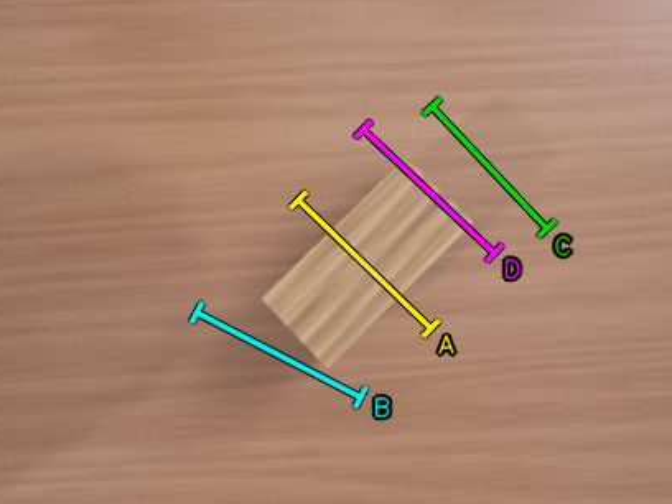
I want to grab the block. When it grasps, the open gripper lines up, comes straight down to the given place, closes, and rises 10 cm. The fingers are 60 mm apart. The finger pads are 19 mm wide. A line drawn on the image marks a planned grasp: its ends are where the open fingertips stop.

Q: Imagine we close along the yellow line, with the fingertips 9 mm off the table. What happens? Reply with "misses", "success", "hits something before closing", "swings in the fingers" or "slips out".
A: success
